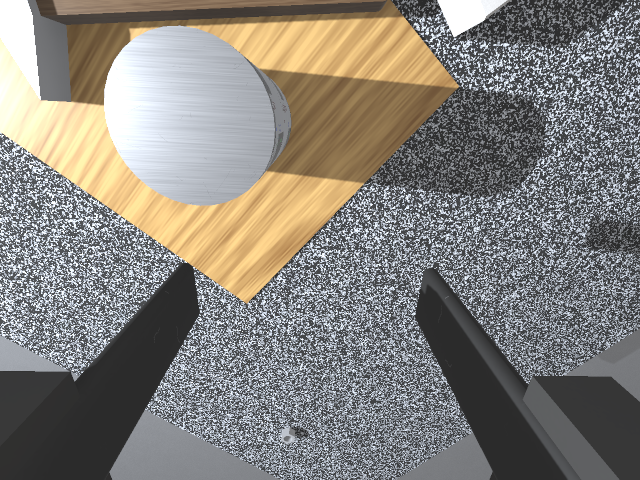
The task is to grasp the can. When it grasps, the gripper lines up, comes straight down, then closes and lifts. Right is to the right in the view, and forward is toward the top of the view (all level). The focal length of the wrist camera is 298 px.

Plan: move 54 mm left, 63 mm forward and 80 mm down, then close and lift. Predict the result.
It's held firmly, and lifts cleanly.

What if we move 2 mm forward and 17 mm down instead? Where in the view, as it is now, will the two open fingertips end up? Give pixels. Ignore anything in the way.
(211, 265) and (406, 269)

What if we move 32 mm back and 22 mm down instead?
(223, 323) and (396, 326)
